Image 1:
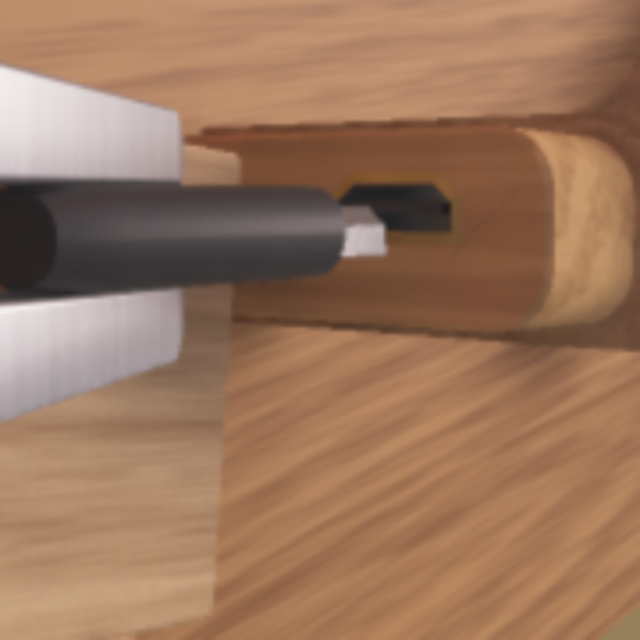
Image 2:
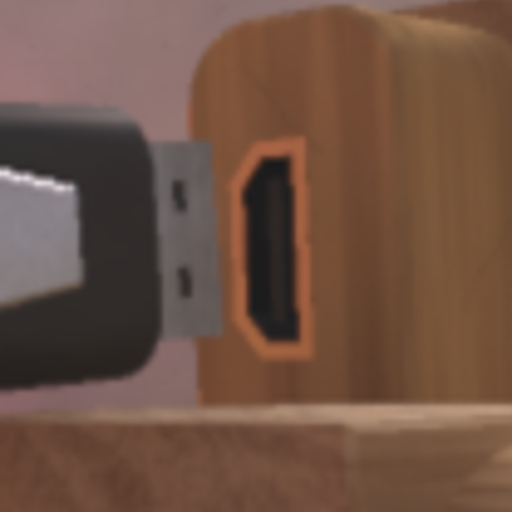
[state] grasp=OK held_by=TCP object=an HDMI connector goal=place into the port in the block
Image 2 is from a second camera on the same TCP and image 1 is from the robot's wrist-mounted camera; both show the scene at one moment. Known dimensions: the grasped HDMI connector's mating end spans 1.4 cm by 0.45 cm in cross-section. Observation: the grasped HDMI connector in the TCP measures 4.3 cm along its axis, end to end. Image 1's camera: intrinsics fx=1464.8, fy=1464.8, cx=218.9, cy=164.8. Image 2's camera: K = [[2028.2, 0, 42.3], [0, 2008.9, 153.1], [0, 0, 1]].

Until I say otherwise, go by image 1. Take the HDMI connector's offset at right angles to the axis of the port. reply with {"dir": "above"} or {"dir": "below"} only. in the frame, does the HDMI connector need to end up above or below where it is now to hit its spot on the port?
{"dir": "above"}

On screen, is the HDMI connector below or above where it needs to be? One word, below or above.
below

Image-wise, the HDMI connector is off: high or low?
Low

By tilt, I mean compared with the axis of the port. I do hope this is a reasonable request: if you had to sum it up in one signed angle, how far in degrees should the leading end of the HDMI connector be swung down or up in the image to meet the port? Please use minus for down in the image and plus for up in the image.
-1.6°

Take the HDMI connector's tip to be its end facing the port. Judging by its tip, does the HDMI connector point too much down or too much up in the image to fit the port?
up

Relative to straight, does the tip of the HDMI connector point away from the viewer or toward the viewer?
toward

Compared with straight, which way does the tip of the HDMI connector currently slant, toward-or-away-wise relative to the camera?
Toward the camera

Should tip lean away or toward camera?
away
